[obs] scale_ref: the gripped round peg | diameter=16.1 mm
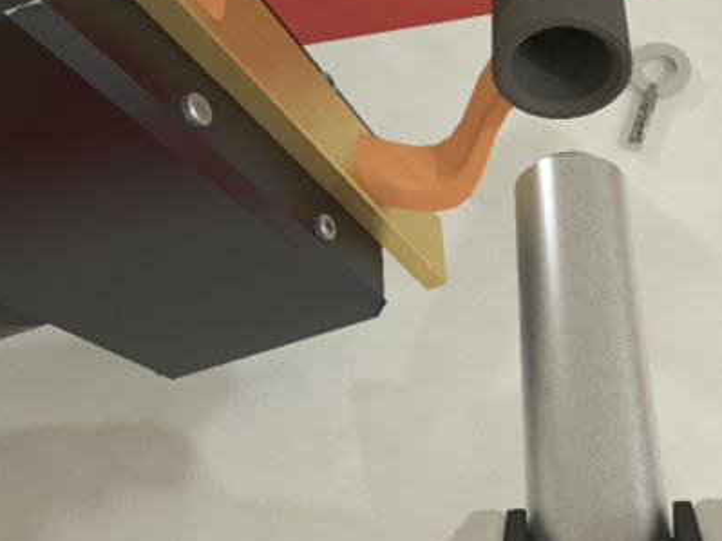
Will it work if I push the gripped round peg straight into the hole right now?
No. Swing the gripped round peg's back end 2 deg toward the camera, pivoting on its tip. Then guide it straight in.
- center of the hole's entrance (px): (562, 73)
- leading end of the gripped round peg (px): (569, 176)
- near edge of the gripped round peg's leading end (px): (567, 151)
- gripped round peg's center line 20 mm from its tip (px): (579, 302)
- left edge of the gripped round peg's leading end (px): (527, 180)
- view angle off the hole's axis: 45 deg
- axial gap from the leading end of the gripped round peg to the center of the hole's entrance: 20.6 mm
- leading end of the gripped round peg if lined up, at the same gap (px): (569, 177)
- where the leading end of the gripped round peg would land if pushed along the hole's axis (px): (562, 72)
